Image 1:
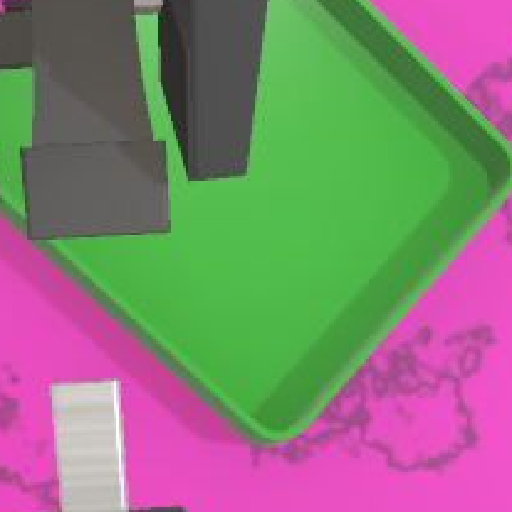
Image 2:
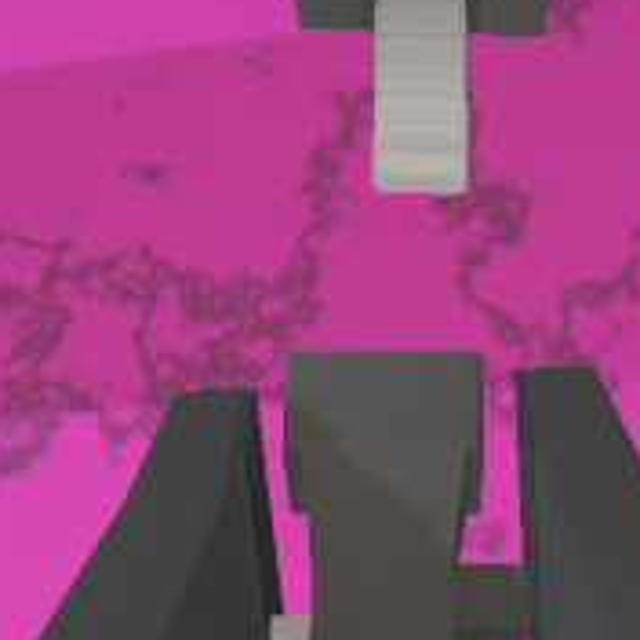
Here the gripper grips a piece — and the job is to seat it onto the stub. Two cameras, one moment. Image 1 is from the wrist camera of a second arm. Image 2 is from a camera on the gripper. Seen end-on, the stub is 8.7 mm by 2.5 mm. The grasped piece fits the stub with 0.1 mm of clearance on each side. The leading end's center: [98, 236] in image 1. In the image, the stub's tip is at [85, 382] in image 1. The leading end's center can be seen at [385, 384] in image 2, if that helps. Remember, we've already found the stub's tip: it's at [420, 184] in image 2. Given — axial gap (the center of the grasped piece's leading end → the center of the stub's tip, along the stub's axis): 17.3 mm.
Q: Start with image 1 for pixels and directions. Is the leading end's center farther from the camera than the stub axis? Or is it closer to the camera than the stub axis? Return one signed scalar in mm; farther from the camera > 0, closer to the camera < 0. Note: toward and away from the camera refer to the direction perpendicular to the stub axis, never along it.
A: 6.9
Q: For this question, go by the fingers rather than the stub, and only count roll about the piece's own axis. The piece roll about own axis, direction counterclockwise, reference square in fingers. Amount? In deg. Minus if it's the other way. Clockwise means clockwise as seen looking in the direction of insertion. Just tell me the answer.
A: -2
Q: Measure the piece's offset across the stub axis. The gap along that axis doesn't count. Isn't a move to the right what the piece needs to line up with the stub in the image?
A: No
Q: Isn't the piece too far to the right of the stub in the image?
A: Yes
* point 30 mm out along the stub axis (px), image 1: [64, 125]
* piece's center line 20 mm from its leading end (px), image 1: [86, 63]
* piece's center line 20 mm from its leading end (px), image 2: [383, 577]
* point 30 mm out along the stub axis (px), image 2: [419, 465]
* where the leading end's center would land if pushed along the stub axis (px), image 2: [387, 230]
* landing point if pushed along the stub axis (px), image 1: [108, 375]
